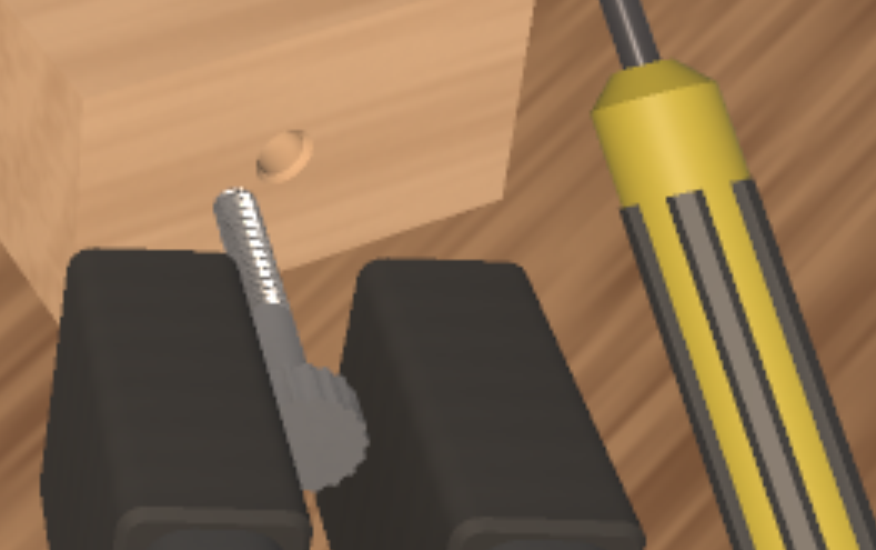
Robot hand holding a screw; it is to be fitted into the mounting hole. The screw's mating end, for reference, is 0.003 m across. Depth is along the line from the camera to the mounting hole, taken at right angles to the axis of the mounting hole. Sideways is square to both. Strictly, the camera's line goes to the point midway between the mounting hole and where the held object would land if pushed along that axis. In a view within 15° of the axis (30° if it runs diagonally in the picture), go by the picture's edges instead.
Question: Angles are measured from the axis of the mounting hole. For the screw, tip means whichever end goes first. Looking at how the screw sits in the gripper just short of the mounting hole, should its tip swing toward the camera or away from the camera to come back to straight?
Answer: Its tip should swing 15.3° toward the camera.

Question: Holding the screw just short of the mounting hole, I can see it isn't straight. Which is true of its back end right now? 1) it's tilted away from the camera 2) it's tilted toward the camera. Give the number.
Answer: 2

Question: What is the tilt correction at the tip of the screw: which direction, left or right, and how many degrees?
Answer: Left, 15.5°

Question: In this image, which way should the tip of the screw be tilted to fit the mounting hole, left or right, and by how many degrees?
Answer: Left, 15.5 degrees

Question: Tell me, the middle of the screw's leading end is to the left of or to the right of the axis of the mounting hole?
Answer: Left

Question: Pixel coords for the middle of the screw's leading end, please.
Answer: (234, 204)

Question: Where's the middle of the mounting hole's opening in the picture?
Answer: (284, 156)

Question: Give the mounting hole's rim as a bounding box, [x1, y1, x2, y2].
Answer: [261, 134, 307, 178]

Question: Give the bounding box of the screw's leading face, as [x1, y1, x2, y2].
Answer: [212, 186, 257, 222]

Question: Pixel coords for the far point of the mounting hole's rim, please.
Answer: (295, 169)

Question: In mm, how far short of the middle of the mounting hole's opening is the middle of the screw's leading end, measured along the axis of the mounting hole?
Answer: 1.9 mm

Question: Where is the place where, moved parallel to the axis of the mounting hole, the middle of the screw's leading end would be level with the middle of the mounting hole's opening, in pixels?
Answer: (219, 186)

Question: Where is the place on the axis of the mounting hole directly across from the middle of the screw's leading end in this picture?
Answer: (300, 174)

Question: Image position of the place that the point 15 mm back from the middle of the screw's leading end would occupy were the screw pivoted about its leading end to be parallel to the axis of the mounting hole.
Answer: (368, 363)
